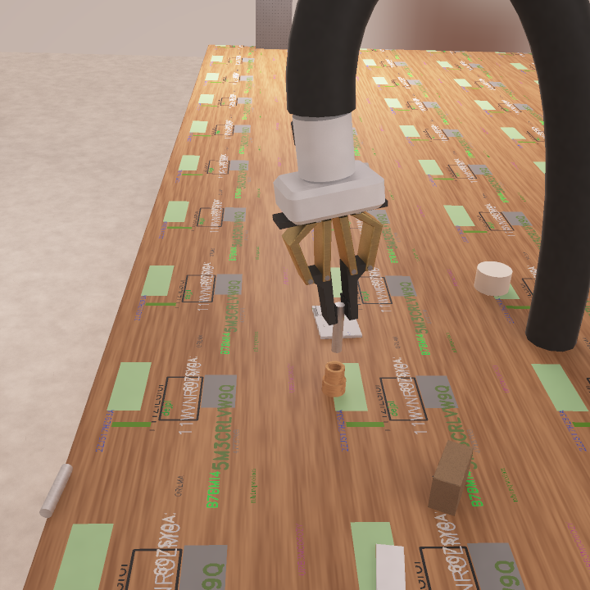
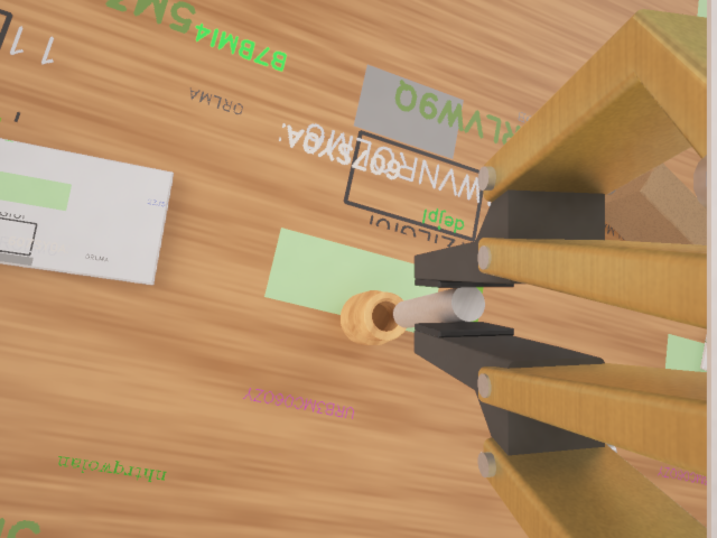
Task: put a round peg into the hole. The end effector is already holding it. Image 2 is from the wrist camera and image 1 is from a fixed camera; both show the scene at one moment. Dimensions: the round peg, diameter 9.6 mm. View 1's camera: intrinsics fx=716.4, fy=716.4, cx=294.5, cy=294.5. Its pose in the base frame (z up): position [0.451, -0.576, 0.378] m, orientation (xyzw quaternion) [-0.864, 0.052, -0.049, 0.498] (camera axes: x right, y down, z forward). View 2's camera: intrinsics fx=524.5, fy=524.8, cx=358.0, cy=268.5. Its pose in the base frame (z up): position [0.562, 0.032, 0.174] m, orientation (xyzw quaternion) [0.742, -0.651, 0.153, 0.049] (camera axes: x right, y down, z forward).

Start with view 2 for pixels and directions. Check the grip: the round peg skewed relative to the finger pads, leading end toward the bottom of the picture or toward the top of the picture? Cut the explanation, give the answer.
Down
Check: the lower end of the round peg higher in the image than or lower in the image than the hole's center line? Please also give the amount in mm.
0 mm
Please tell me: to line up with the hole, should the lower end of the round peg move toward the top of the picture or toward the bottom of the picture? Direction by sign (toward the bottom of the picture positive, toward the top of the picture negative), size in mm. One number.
0
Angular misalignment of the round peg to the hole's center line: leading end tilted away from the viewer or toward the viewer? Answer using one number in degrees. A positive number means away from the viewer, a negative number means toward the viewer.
2
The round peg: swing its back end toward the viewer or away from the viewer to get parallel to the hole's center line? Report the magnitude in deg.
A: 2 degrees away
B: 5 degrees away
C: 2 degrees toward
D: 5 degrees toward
A
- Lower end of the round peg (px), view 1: [336, 350]
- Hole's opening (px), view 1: [335, 366]
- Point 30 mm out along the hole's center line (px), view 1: [337, 339]
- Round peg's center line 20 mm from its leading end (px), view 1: [337, 331]
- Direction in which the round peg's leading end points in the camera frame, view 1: [-0.04, 0.89, 0.46]
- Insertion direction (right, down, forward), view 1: [-0.03, 0.87, 0.50]
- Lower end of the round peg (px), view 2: [406, 314]
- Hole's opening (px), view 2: [387, 316]
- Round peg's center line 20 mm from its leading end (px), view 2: [427, 310]
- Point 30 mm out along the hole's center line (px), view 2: [418, 312]
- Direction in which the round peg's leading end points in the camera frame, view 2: [-0.25, 0.14, 0.96]
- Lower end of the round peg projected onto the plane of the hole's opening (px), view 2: [388, 316]
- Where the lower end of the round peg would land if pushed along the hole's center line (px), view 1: [335, 366]
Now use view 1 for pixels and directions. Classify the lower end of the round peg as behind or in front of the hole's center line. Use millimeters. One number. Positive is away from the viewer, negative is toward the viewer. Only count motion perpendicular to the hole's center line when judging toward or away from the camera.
0
